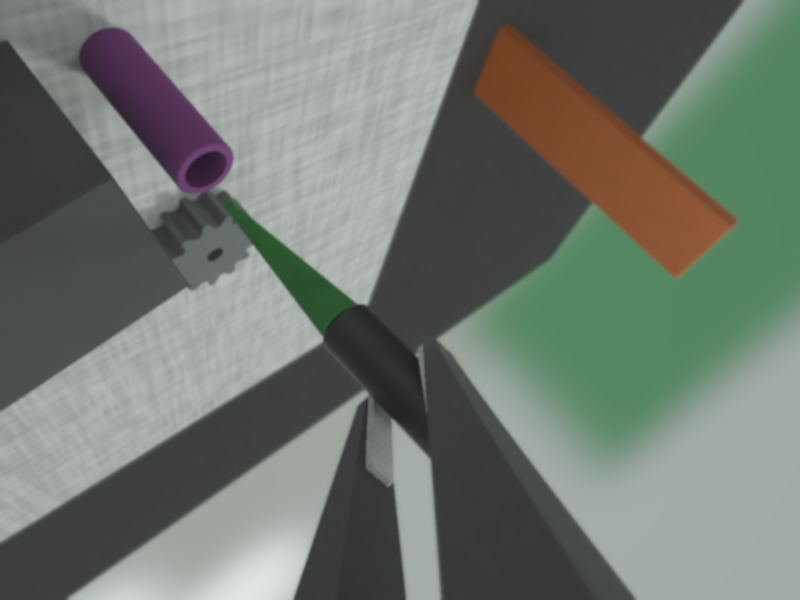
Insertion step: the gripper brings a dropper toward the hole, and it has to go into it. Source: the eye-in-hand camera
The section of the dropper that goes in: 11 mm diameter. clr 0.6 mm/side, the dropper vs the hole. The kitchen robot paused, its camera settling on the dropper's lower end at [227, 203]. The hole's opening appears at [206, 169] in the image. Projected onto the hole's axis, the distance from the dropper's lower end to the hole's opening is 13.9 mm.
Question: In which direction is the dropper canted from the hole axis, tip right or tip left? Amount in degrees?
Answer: 4° left
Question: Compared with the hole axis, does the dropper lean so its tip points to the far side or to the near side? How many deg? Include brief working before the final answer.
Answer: Tip at [227, 203]
50 mm back along its center line: [362, 343]
If it were straight, that would be at [352, 353]
The difference has a component of 1.4 px to the near side
At about 1.18 px/mm, that's 1.4 / 1.18 = 1.2 mm
Its rear end leans asin(1.2 / 50) = 1° that way, so its tip points to the far side
Final answer: 1° to the far side
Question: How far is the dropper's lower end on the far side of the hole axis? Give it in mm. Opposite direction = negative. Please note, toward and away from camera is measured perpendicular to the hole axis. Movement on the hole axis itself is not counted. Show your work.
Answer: Tip at [227, 203], hole at [206, 169]
Gap along the axis ≈ 13.9 mm
Pushed straight in, it lands at [196, 166]
Its miss has a component of 8.5 px to the near side
Scale that way ≈ 2.49 px/mm
Offset = 8.5 / 2.49 = 3.4 mm
Final answer: -3.4
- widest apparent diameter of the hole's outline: 47 px
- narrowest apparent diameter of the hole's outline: 30 px
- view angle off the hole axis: 54°
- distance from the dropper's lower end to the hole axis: 3.7 mm
